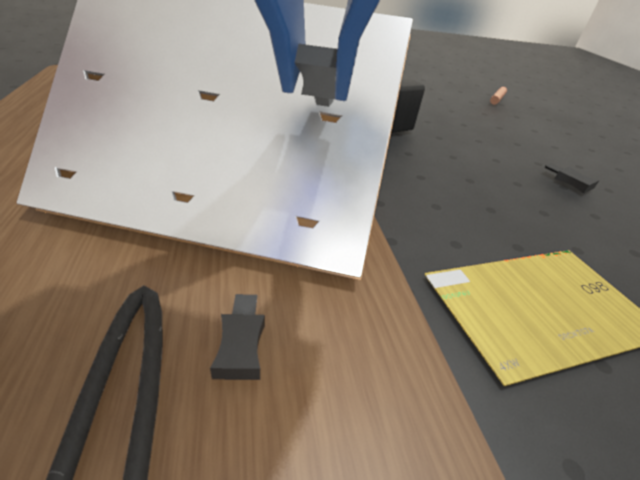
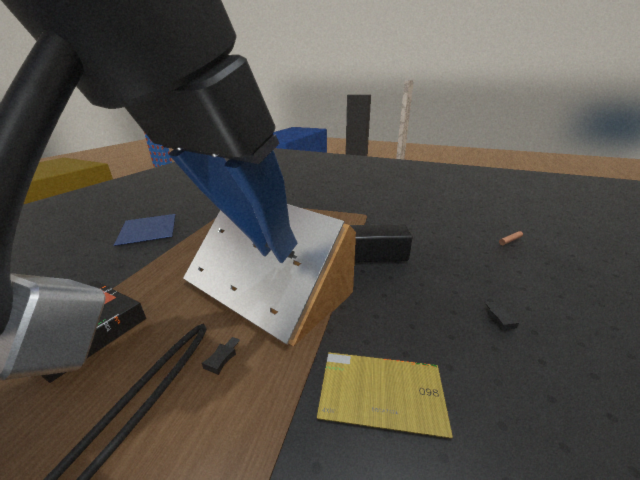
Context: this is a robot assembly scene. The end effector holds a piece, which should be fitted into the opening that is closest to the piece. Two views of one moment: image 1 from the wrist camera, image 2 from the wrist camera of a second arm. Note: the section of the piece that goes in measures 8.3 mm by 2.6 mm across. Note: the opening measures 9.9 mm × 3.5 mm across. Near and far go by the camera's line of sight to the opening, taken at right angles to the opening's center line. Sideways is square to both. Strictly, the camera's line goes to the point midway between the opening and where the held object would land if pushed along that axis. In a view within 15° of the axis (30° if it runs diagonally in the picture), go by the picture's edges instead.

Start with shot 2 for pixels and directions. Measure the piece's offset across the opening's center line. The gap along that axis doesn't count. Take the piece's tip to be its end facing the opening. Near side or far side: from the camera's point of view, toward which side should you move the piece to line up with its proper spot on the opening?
Near side
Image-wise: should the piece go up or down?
Down
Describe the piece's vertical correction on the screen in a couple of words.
Move it down
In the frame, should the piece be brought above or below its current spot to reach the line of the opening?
Below
